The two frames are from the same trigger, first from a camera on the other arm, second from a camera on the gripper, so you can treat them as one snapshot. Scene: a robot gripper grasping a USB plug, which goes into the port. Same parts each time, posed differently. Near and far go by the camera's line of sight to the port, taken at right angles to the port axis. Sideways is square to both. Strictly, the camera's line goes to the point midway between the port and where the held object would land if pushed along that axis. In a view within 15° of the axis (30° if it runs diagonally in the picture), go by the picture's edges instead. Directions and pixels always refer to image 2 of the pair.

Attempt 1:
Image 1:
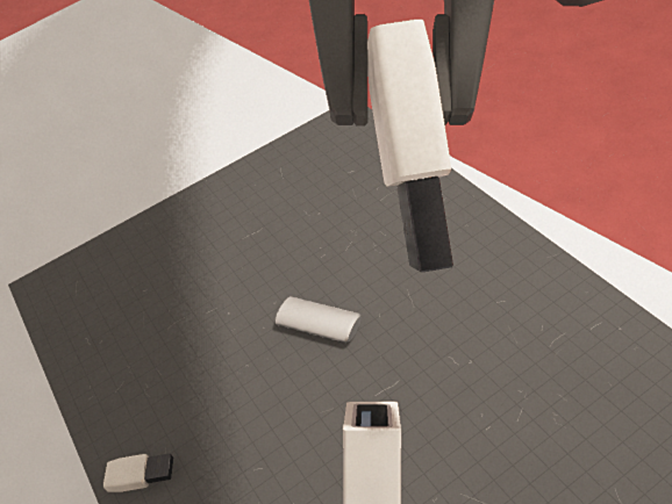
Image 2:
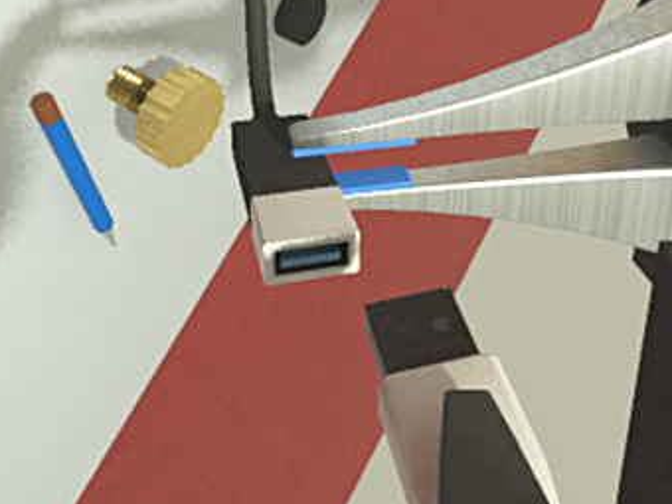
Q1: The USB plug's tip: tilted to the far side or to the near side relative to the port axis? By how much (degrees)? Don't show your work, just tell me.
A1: 9.0° to the near side
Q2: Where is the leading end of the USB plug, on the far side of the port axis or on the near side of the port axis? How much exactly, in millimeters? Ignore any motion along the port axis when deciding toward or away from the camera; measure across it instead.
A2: 5.1 mm to the near side
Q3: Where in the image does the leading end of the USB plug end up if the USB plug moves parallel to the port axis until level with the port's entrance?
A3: (362, 208)

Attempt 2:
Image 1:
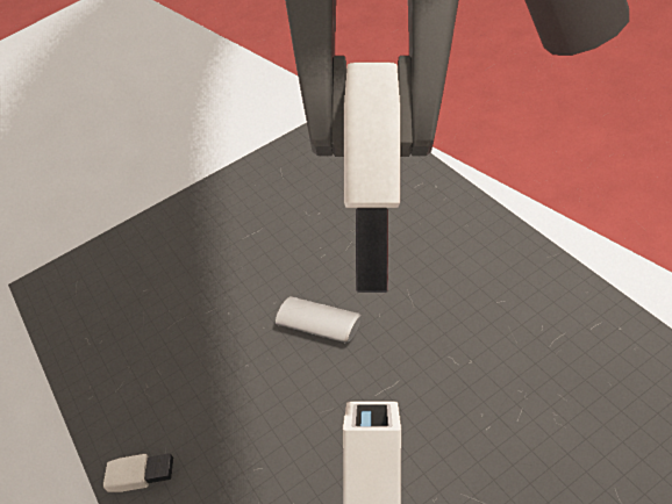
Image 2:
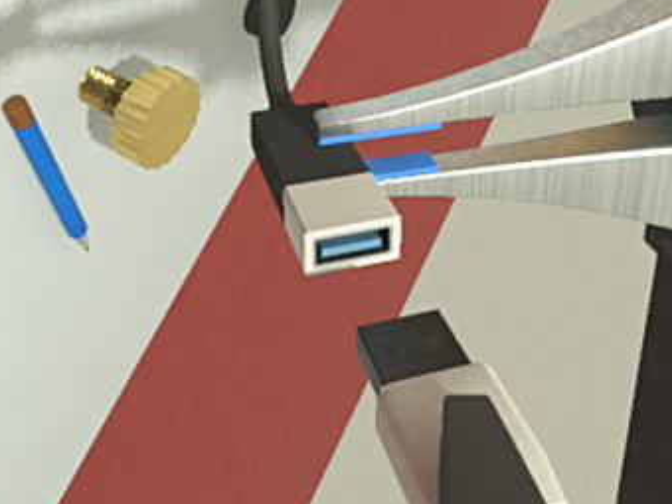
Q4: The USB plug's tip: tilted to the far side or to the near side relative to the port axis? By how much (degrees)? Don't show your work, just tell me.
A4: 0.0°
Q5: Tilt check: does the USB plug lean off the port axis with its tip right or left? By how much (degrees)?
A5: 0.0°
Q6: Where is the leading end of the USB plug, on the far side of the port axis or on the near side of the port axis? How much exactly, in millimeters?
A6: 0.0 mm
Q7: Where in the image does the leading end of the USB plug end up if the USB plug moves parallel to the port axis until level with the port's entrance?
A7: (353, 245)
